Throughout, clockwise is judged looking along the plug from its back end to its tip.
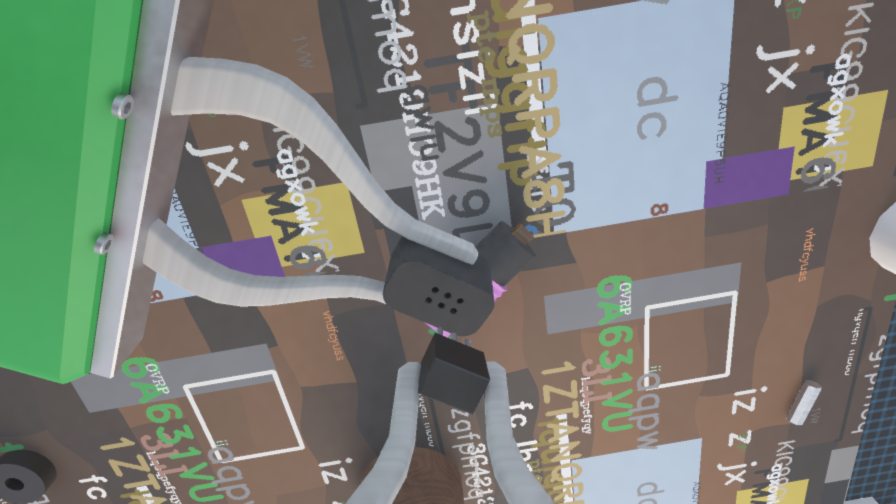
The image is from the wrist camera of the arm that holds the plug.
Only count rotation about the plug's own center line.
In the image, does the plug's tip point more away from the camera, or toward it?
Away
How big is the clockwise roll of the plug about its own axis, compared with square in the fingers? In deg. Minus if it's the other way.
25
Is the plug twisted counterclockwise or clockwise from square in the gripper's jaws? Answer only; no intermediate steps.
Clockwise
